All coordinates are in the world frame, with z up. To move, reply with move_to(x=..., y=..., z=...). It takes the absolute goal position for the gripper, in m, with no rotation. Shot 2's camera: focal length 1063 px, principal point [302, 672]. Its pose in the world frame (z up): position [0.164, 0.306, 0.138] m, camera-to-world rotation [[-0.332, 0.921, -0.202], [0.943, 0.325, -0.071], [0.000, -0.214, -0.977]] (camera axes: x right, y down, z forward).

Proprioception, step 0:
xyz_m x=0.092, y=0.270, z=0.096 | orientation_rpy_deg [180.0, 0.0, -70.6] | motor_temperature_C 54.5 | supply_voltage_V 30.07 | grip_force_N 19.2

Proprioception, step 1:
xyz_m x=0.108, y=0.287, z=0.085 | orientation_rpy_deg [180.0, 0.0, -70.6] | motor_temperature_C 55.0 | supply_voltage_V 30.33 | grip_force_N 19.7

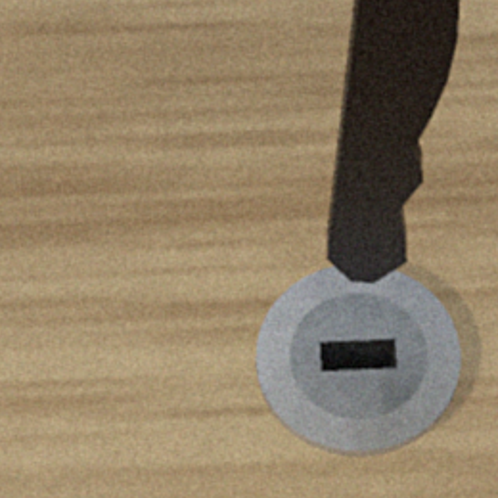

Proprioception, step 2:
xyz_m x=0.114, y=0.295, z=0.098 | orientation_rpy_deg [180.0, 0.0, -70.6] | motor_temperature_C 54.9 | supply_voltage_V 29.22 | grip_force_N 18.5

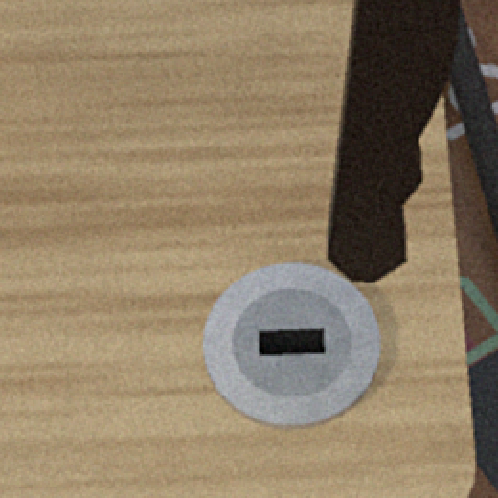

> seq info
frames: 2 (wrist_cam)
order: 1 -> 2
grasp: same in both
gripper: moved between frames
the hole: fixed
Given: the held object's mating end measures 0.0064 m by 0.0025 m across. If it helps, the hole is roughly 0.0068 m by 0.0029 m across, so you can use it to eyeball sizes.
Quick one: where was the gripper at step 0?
x=0.092, y=0.270, z=0.096

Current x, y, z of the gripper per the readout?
x=0.114, y=0.295, z=0.098
